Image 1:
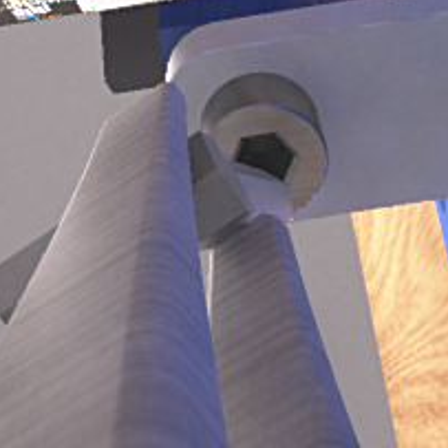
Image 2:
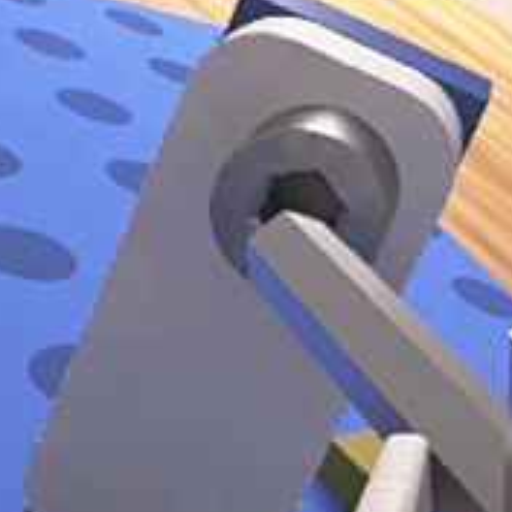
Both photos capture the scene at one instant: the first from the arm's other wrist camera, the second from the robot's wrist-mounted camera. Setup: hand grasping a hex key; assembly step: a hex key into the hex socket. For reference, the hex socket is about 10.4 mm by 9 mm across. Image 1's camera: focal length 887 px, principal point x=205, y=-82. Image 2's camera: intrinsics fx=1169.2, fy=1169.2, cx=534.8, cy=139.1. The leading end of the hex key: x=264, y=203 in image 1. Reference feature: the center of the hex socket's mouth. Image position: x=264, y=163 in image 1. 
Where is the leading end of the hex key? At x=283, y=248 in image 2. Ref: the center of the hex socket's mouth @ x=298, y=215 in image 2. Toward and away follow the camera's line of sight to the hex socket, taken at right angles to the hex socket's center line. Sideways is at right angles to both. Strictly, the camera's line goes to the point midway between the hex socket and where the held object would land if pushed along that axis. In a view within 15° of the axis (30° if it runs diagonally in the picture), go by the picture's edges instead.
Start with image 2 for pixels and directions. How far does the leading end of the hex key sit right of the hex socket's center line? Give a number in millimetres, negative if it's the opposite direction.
0.6
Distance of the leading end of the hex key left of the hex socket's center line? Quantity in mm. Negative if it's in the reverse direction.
-0.6
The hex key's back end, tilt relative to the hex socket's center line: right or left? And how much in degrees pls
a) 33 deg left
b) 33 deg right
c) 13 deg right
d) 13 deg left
b
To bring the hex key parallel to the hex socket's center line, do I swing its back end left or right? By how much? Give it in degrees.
left, 33 deg
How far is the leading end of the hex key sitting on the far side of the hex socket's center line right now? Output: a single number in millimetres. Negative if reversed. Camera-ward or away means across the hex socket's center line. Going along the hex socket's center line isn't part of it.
-0.8
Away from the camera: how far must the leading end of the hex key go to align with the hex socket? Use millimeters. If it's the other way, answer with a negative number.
0.8
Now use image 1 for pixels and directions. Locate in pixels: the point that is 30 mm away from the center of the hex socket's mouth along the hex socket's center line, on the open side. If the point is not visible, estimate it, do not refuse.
x=278, y=279
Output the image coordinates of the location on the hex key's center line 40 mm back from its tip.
x=213, y=200
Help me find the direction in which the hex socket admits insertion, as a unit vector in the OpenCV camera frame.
[0.00, -0.25, 0.97]
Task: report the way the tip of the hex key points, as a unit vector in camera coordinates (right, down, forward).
[0.20, 0.31, 0.93]
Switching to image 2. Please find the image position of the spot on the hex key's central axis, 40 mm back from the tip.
x=469, y=448
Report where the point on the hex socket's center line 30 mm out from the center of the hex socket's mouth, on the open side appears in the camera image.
x=236, y=315
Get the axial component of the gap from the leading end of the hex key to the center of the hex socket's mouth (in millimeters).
12.7 mm
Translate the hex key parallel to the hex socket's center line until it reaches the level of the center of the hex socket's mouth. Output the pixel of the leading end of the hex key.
x=305, y=212
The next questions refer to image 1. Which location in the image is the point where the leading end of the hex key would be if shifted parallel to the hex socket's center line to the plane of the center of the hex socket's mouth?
x=259, y=161
